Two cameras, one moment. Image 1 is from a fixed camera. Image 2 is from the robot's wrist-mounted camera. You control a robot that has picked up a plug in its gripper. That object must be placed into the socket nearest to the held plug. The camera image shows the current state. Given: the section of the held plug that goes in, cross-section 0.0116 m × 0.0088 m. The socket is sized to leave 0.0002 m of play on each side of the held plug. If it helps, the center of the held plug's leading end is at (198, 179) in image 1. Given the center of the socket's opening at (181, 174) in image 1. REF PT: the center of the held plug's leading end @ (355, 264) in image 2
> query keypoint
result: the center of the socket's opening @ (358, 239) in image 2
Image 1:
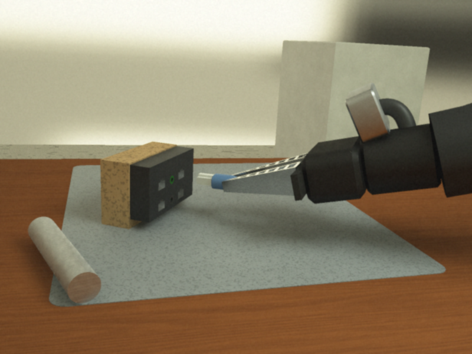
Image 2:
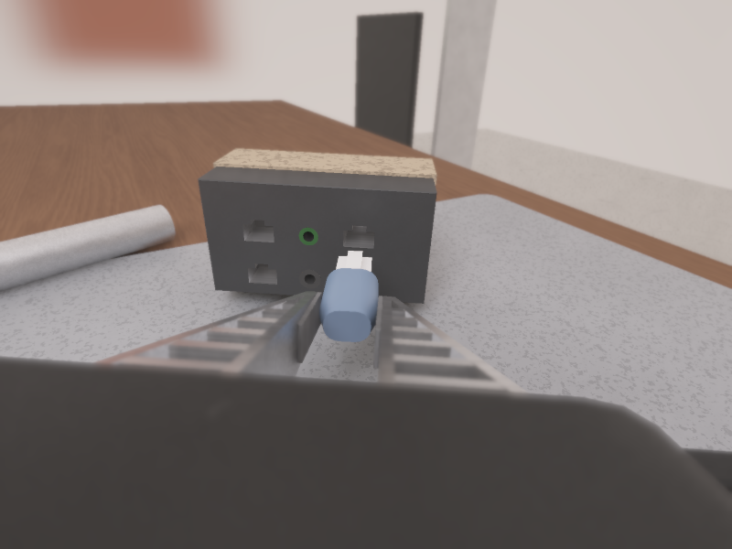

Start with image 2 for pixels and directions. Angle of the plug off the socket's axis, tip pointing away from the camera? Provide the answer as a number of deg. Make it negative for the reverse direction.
1
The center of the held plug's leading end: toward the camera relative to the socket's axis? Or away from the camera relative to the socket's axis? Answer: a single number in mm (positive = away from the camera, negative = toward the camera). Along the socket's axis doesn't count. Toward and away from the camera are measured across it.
1.6
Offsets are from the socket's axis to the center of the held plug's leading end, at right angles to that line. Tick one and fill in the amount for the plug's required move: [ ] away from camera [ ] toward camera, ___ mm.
Toward camera, 1.6 mm
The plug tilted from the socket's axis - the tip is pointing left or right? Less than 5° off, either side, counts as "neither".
neither
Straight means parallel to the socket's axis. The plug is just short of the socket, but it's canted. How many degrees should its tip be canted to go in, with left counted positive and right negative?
-2°
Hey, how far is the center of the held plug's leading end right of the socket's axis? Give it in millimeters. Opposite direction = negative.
0.5
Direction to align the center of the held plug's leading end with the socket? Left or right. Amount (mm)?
Left, 0.5 mm
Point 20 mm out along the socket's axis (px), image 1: (200, 177)
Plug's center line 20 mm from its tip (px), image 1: (219, 181)
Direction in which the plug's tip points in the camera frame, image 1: [-0.96, -0.11, 0.27]
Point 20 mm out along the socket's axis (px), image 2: (354, 262)
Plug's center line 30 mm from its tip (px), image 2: (349, 310)
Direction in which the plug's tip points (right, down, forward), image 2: [0.02, -0.46, 0.89]
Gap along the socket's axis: 18.2 mm
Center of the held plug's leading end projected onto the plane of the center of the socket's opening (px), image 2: (359, 243)
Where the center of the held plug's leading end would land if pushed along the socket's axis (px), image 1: (181, 176)
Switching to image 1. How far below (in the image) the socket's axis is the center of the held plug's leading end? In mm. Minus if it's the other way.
1.6
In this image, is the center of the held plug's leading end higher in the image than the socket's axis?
No
